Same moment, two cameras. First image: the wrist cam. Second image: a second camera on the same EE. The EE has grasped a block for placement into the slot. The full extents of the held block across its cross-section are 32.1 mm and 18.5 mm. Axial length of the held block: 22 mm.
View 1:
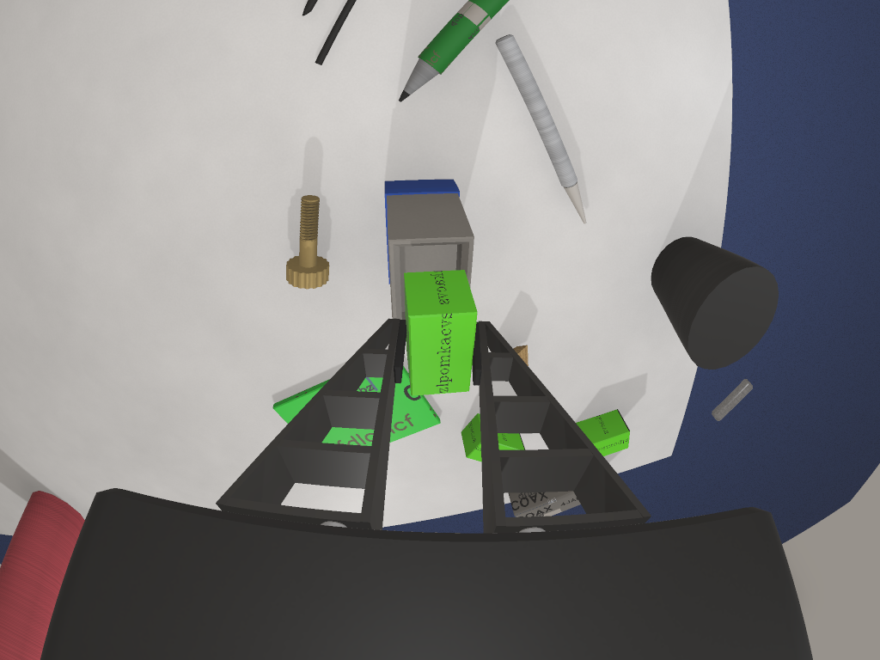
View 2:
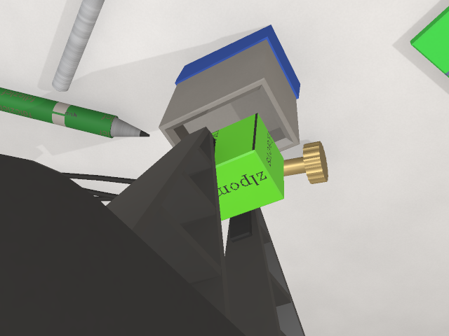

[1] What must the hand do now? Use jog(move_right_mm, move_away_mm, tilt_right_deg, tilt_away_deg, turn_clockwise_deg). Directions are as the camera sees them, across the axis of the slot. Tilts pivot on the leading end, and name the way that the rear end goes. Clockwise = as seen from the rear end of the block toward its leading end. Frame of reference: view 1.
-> jog(0.3, -0.3, 0, 0, 0)

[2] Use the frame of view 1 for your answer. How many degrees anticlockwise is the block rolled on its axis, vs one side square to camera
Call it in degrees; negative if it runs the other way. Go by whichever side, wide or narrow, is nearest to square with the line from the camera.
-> -9

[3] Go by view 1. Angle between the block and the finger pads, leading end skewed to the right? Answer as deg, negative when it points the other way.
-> -8
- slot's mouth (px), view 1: [430, 291]
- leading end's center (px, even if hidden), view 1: [433, 311]
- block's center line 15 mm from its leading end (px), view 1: [439, 342]
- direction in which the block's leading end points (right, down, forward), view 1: [-0.12, -0.65, 0.75]
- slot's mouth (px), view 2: [228, 136]
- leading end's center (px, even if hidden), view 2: [226, 153]
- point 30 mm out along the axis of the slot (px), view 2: [219, 189]
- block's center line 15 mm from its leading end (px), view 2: [221, 181]
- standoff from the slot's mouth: 11 mm
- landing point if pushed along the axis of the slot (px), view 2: [229, 136]
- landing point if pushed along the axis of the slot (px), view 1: [430, 292]
